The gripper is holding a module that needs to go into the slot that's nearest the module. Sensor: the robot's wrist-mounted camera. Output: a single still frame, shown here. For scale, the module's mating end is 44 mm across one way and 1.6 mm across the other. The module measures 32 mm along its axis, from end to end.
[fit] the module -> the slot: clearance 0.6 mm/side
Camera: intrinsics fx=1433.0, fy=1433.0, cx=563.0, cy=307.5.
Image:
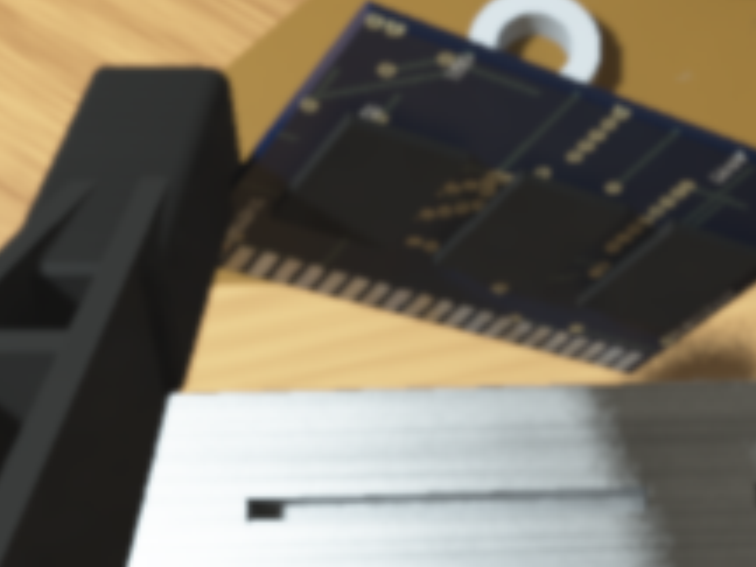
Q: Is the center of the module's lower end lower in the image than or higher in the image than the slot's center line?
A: higher

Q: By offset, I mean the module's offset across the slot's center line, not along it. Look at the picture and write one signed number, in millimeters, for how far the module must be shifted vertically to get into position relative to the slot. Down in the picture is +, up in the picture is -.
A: +8.6 mm

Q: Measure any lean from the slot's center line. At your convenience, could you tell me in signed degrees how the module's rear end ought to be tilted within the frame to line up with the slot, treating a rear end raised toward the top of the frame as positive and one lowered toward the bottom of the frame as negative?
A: -11.8°

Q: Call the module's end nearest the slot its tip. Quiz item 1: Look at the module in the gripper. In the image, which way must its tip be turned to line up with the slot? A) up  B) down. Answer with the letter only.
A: A

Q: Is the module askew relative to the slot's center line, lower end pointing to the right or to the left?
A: left

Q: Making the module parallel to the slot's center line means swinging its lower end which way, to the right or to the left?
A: right

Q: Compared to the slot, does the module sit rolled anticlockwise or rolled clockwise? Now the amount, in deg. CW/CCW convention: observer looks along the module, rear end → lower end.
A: clockwise, 1.9°
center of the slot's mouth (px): [447, 504]
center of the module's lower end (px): [424, 315]
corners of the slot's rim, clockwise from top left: [245, 497], [646, 486], [648, 511], [244, 522]
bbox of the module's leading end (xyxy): [183, 243, 627, 375]
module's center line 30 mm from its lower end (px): [626, 129]
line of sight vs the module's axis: 41.2°
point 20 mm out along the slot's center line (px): [437, 466]
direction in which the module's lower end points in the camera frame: [-0.55, 0.45, 0.70]
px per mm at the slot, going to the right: 8.9
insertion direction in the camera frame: [-0.03, 0.32, 0.95]

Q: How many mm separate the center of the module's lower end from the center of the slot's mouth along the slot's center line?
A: Unclear from nearly end-on: probably 33 to 51 mm. A side view would help.
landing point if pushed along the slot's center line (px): [447, 429]
